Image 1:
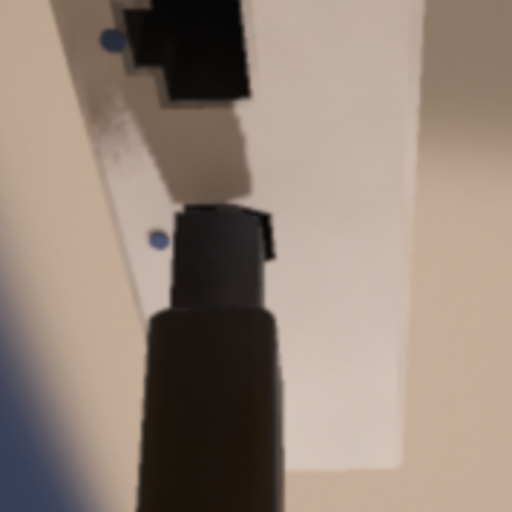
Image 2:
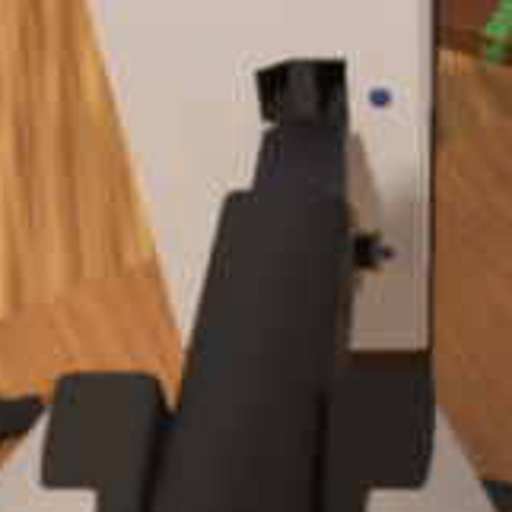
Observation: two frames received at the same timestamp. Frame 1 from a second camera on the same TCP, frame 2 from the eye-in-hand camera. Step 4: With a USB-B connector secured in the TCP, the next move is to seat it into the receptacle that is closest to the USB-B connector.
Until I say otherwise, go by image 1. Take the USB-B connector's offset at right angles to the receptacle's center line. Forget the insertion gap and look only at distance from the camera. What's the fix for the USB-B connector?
Move it away from the camera.
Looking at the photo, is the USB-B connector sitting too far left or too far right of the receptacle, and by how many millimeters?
Too far left, 1 mm
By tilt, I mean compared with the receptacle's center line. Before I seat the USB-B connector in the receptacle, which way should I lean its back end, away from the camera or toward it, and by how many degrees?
Toward the camera, by 6 degrees.
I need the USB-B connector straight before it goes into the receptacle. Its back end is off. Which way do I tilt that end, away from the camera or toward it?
Toward the camera.
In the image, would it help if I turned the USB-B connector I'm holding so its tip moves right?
Yes
